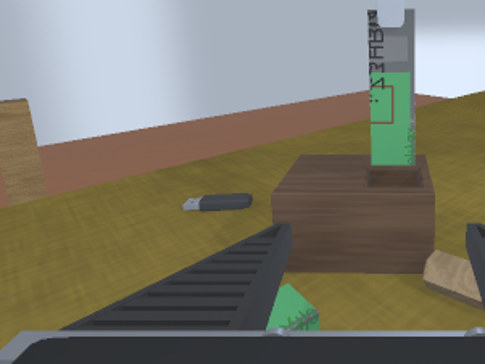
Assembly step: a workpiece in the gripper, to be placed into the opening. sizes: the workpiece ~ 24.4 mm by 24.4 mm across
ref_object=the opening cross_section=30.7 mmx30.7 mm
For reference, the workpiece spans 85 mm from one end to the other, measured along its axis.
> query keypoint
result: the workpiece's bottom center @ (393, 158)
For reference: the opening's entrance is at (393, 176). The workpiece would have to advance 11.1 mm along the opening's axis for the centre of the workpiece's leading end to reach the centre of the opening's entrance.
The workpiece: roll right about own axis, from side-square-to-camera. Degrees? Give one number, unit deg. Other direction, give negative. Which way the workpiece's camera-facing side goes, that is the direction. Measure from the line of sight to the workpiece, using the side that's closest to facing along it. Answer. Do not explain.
0
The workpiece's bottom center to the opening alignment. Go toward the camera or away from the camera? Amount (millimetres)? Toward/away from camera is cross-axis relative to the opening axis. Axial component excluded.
Can't tell exactly from this view: probably between 6.0 mm toward and 6.0 mm away. I'd look again from closer, or from another side.
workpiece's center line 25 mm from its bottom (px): (392, 117)
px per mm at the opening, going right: 1.7
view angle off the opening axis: 68°
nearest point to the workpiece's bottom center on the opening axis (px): (393, 158)
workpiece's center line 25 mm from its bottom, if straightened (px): (392, 117)
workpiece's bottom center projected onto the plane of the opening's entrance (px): (393, 175)
